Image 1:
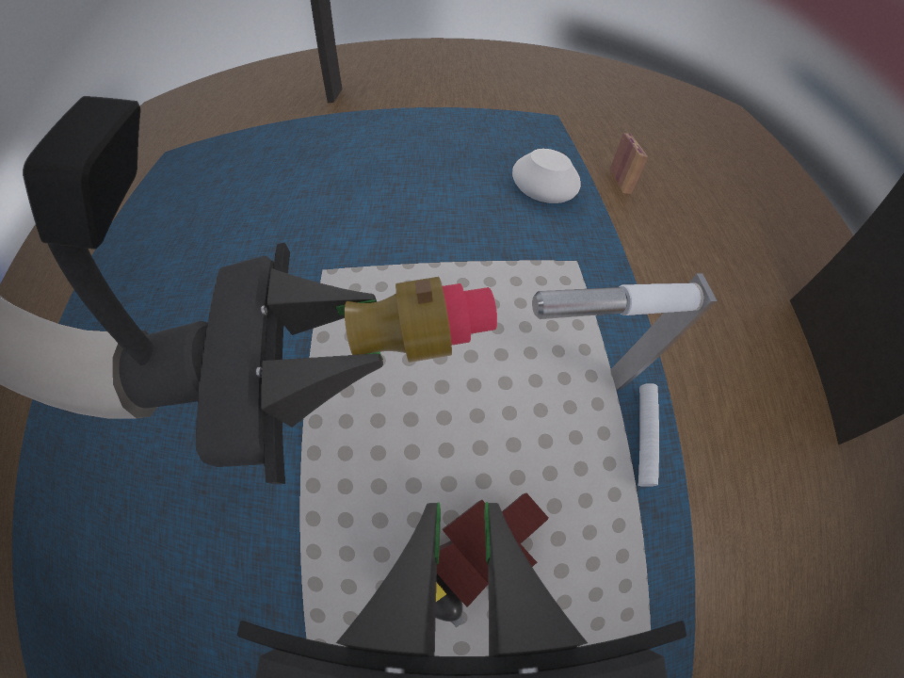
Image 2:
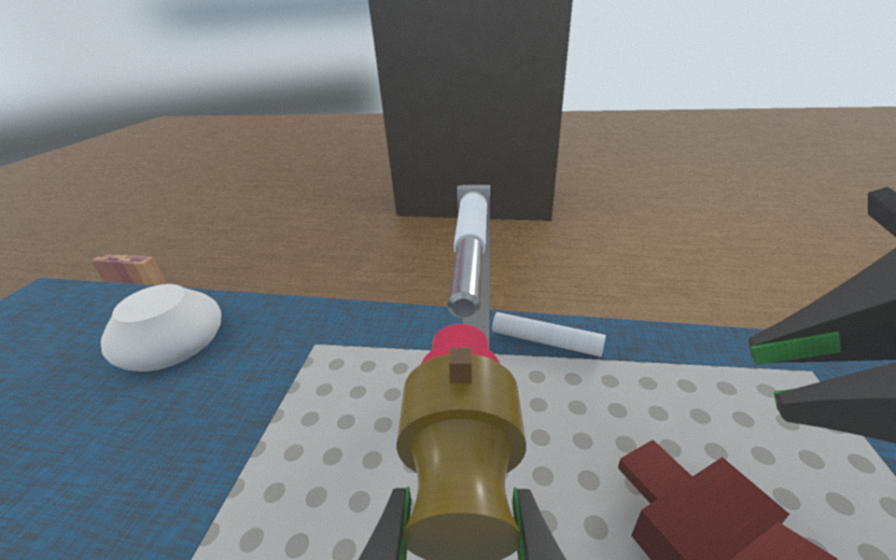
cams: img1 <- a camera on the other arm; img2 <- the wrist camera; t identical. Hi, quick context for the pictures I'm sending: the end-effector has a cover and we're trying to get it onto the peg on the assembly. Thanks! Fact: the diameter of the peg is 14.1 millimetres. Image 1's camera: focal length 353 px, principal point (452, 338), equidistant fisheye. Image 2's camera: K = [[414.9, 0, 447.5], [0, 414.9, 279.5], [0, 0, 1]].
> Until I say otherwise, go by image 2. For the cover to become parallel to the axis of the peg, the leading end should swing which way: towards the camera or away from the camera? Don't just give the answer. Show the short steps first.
Leading end at (460, 344)
50 mm back along its center line: (461, 472)
If it were straight, that would be at (448, 468)
The difference has a component of 3.1 px away from the camera
At about 2.05 px/mm, that's 3.1 / 2.05 = 1.5 mm
Its back end leans asin(1.5 / 50) = 2° that way, so its leading end points towards the camera
So: away
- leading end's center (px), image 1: (491, 308)
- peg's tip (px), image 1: (535, 305)
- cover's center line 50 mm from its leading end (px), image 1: (388, 325)
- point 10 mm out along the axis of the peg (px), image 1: (515, 306)
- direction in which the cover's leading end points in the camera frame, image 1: [0.98, -0.16, 0.08]
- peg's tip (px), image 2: (463, 308)
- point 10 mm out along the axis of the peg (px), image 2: (462, 323)
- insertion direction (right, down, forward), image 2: [0.09, -0.56, 0.82]
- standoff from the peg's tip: 22.1 mm
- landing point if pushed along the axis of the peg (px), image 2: (463, 308)
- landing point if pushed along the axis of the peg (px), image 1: (535, 305)
